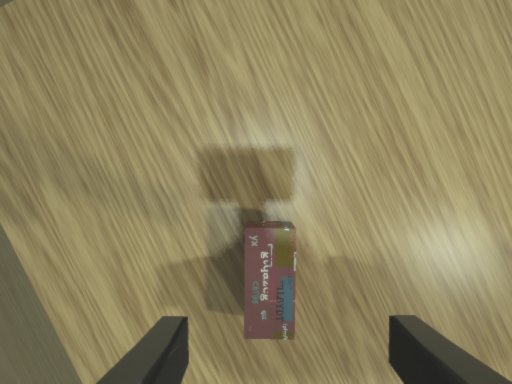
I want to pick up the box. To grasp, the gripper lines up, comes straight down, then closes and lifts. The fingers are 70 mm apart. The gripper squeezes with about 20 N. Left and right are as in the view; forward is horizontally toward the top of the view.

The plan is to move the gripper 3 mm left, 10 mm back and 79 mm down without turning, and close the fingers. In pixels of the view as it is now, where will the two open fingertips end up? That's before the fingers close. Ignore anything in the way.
(211, 289) and (329, 288)

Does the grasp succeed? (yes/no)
no
